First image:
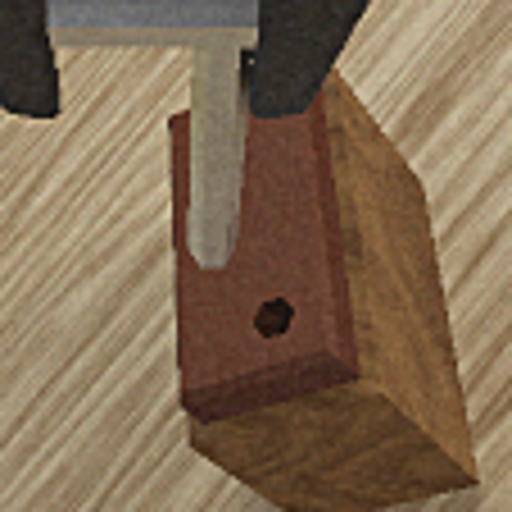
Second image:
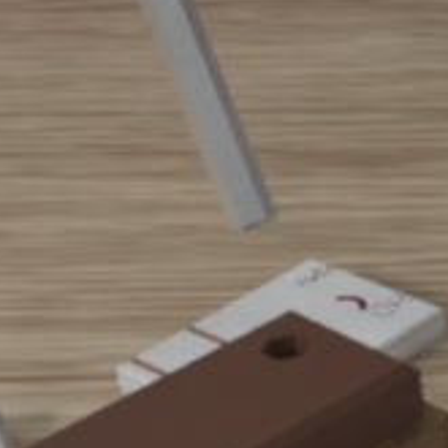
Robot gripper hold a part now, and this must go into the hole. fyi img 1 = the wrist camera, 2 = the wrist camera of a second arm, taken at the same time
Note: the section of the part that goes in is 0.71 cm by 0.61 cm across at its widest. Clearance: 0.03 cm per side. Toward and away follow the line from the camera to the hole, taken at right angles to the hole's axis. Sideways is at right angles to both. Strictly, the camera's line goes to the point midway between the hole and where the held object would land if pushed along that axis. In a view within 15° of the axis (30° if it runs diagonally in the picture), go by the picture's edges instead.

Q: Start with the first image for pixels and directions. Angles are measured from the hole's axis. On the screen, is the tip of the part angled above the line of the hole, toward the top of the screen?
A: No

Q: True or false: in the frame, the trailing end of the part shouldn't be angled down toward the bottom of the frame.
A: False

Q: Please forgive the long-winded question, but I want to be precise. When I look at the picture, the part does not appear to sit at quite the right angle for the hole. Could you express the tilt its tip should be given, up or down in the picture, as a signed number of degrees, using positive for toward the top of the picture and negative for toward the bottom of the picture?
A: +21°

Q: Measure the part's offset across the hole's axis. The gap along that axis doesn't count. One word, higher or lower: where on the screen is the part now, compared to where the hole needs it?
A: higher

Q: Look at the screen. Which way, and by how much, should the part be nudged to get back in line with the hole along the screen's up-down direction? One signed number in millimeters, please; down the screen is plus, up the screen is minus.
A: +1.3 mm

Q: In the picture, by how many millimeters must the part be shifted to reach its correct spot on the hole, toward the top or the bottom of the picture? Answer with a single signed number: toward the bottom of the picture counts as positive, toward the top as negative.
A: +1.3 mm

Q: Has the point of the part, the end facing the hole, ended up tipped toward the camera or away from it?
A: Away from it
